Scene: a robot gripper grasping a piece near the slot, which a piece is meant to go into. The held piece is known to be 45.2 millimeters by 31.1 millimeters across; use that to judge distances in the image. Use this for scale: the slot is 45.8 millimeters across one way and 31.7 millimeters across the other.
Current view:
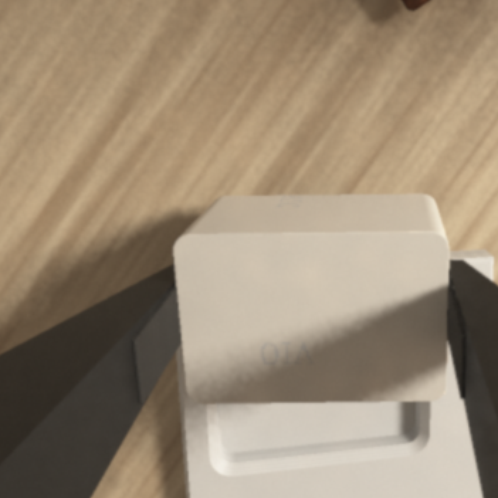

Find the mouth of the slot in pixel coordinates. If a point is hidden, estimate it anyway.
[321, 393]

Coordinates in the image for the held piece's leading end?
[326, 267]

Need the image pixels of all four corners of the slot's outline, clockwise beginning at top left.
[211, 334], [422, 318], [421, 447], [219, 469]

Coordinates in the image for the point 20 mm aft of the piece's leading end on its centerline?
[316, 309]

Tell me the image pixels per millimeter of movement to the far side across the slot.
4.1

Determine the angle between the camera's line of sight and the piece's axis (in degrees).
22 degrees

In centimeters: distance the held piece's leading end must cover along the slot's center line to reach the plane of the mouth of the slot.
0.6 cm

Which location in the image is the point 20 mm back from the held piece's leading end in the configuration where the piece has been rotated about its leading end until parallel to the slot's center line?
[336, 302]

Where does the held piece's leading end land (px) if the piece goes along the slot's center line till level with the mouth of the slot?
[323, 259]

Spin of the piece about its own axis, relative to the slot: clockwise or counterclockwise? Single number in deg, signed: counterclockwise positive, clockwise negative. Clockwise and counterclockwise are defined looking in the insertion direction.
+1

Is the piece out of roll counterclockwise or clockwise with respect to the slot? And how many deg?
counterclockwise, 1 degree

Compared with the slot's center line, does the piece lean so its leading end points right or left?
right

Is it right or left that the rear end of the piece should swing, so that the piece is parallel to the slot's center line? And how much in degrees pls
right, 10 degrees

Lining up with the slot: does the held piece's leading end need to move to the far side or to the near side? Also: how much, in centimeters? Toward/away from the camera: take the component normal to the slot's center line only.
far side, 3.0 cm

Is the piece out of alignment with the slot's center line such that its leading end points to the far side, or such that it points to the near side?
near side

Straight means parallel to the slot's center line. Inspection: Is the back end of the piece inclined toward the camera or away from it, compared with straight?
The back end is inclined 2° away from the camera.
